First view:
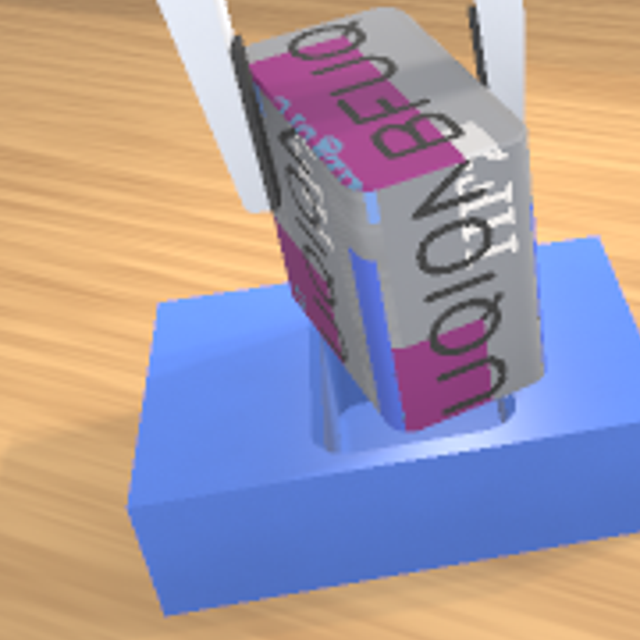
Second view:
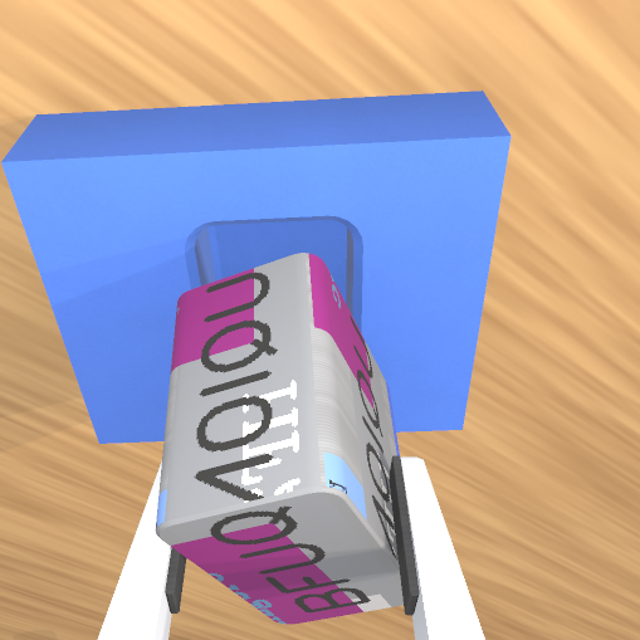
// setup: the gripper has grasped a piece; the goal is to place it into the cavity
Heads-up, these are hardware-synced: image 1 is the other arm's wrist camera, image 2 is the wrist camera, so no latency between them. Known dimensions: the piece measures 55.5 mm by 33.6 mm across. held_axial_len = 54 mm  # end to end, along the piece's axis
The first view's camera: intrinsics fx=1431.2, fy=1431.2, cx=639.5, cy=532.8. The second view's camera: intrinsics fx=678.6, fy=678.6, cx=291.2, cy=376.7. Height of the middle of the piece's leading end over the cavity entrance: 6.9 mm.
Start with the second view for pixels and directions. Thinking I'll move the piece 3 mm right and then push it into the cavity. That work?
Not yet. That move goes the wrong way. Swing the piece's back end 10° towards the camera, pivoting on its leading end. Twist it 20° clockwise, as seen from its back end. Shift the piece 3 mm left. Then guide it straight in.
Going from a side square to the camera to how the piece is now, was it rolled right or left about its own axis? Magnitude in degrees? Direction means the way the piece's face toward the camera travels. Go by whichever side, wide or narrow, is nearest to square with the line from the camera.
21° left
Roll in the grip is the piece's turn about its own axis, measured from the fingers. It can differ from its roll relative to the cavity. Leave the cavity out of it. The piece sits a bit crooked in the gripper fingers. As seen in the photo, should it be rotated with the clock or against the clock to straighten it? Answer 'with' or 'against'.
with
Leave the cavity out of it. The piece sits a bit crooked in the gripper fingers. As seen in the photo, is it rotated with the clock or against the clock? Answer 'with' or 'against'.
against
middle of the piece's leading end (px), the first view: (415, 331)
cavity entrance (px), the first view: (406, 363)
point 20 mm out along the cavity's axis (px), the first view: (389, 274)
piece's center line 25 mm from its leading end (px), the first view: (398, 227)
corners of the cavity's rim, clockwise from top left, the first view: (317, 313), (477, 288), (509, 421), (322, 452)
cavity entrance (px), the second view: (280, 332)
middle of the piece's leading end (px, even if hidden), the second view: (292, 350)
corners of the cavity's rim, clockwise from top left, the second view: (189, 230), (354, 223), (352, 414), (221, 419)
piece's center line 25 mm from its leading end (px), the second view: (296, 439)
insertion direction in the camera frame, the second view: [0.00, -0.66, 0.75]
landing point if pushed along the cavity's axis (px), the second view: (292, 332)
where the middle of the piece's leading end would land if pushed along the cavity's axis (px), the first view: (420, 361)
